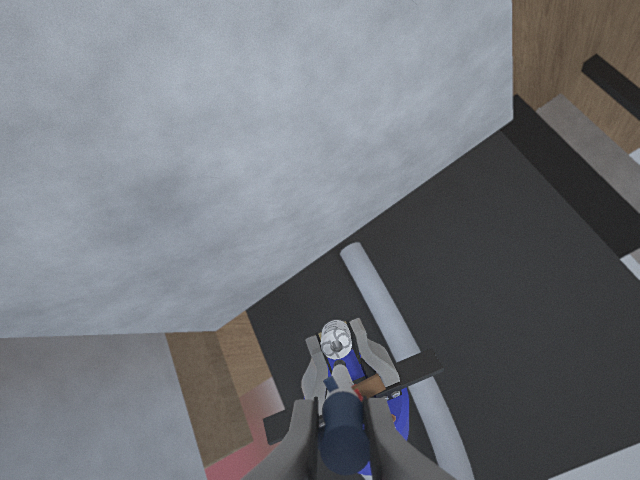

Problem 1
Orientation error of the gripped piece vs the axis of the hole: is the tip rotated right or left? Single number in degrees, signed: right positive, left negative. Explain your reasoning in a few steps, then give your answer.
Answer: Tip at (339, 365)
50 mm back along its center line: (344, 434)
If it were straight, that would be at (342, 436)
The difference has a component of 2.1 px right
At about 3.63 px/mm, that's 2.1 / 3.63 = 0.6 mm
Its rear end leans asin(0.6 / 50) = 1° that way, so its tip points left
So: -1
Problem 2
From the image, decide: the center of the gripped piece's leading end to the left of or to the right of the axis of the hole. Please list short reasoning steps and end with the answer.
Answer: Tip at (339, 365), hole at (336, 346)
Gap along the axis ≈ 21.8 mm
Pushed straight in, it lands at (339, 347)
Its miss has a component of 2.7 px right
Scale that way ≈ 2.13 px/mm
Offset = 2.7 / 2.13 = 1.3 mm
So: Right
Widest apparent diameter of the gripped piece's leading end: 13 px
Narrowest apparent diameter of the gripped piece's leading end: 12 px
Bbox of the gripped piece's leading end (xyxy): [333, 359, 346, 371]
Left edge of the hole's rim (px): (330, 346)
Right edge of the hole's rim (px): (342, 346)
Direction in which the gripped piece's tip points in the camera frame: [0.03, -0.04, 1.00]
